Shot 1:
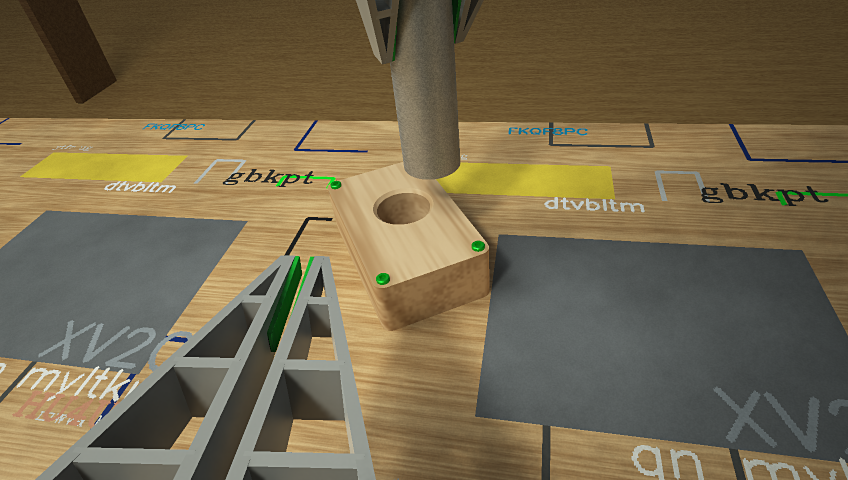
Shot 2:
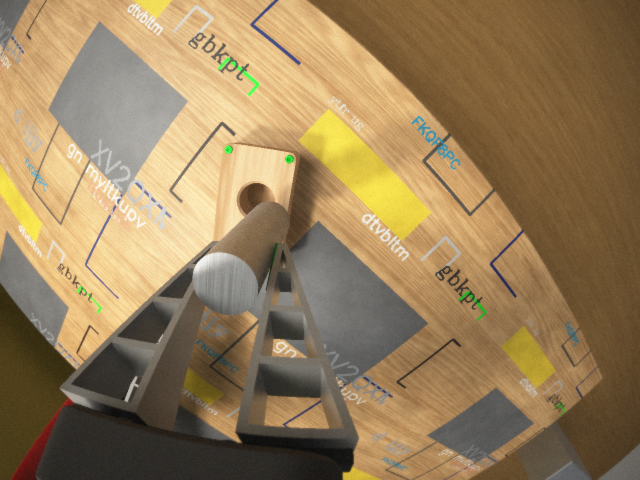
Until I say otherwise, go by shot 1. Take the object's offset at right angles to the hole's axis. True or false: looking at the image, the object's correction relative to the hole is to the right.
False

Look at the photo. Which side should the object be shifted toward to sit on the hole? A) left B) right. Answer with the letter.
A

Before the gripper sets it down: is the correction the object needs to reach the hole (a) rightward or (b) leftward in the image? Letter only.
b
